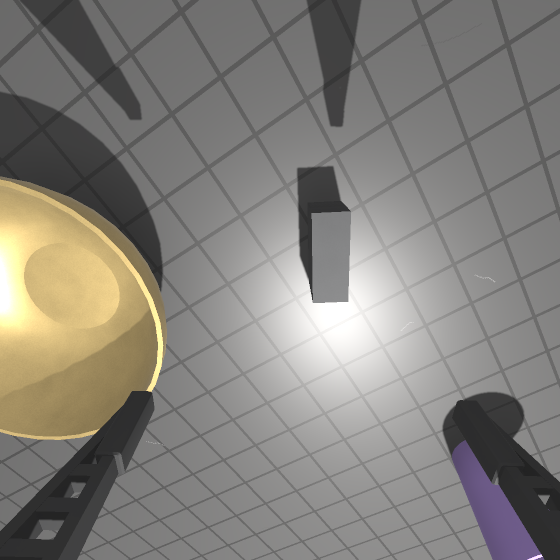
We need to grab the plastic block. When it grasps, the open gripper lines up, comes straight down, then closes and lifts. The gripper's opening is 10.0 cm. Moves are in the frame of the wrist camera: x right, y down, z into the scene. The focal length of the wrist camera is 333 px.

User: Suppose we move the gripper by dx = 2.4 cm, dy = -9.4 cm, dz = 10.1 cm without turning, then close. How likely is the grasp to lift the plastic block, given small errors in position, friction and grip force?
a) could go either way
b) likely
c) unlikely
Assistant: c

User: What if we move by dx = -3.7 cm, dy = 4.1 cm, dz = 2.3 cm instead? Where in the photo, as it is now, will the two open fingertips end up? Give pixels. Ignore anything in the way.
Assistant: [84, 481] and [332, 488]

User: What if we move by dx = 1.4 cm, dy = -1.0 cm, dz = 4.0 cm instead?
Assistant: [219, 345] and [439, 351]

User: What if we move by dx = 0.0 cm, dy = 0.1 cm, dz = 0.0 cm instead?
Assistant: [154, 404] and [453, 413]

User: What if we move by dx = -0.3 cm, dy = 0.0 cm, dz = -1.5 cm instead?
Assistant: [126, 418] and [470, 428]
